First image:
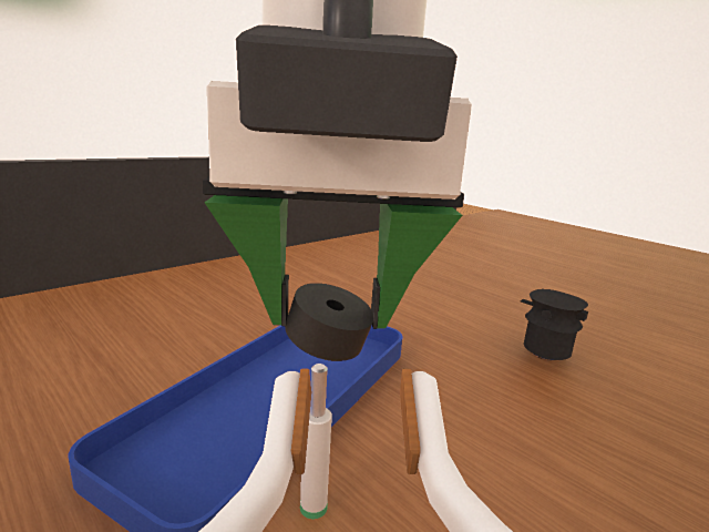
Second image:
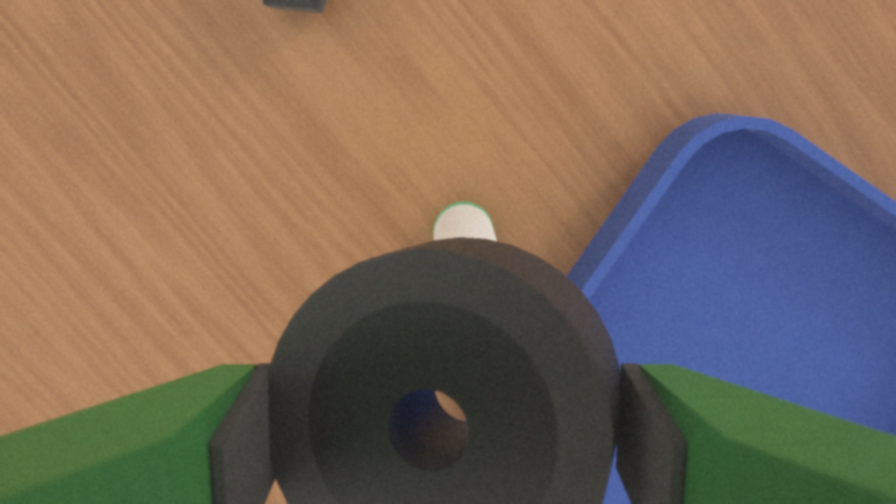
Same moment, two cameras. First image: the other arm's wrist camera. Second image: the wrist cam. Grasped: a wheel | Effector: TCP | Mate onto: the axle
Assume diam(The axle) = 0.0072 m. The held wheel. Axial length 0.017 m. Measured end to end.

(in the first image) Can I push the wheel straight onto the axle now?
No. Tilt the wheel's rear end 15° left and 6° away from the camera, pivoting on its leading end. Shift the wheel 1.2 mm left and 0.8 mm toward the camera. Then push it straight on.
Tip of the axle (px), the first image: [319, 366]
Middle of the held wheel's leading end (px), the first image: [323, 336]
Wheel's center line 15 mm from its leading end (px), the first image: [334, 308]
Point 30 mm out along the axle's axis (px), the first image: [322, 305]
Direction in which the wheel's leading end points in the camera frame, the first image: [-0.33, 0.86, 0.39]
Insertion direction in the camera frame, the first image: [-0.06, 0.94, 0.32]
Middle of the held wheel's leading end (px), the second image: [468, 387]
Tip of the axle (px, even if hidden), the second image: [474, 340]
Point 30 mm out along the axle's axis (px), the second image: [484, 435]
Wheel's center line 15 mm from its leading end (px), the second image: [432, 425]
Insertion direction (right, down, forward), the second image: [0.00, -0.21, 0.98]
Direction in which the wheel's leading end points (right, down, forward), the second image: [0.26, -0.09, 0.96]
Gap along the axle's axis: 15.0 mm
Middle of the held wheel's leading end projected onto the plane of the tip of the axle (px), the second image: [465, 346]
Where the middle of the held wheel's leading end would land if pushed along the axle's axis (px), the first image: [322, 365]
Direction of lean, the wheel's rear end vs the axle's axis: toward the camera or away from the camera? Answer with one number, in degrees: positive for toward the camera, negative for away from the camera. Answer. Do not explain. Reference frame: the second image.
8
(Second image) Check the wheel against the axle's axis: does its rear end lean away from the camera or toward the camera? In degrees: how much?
Toward, 8°
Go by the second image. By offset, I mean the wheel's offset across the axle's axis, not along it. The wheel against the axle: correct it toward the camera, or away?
toward the camera
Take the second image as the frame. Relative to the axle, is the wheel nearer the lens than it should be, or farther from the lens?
Farther
